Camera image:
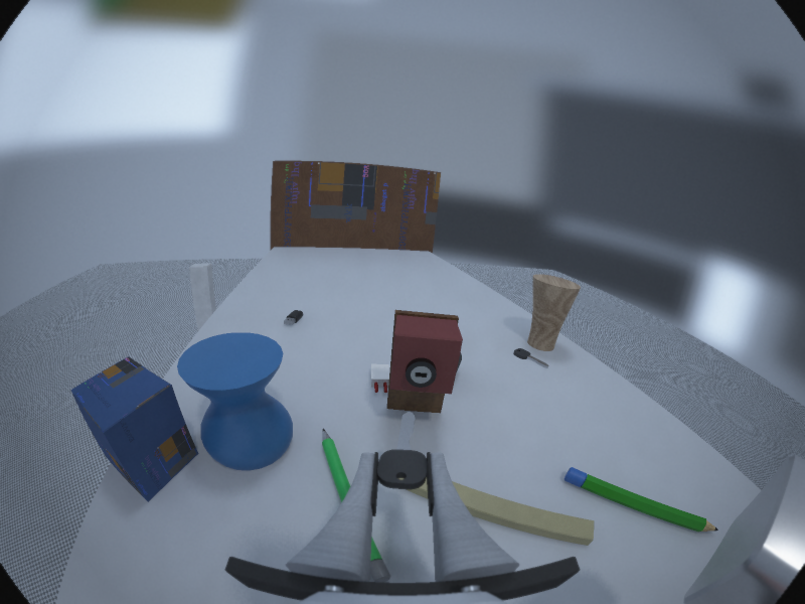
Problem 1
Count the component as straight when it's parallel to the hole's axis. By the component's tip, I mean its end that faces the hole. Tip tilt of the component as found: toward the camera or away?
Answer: As found, the tip is tilted 4° away from the camera.
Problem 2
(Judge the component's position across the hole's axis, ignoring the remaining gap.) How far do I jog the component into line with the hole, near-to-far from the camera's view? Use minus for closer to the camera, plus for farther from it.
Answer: +2 mm
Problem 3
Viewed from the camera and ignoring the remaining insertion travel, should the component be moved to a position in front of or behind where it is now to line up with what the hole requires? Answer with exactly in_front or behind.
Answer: behind
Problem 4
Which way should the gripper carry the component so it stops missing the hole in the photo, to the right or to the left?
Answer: It should carry it to the right.
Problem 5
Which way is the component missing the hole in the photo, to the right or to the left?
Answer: It's missing it to the left.
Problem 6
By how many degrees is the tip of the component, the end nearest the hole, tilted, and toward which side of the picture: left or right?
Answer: 3° to the right
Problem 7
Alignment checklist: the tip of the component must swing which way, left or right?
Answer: left
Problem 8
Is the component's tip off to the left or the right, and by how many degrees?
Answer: The right, 3°
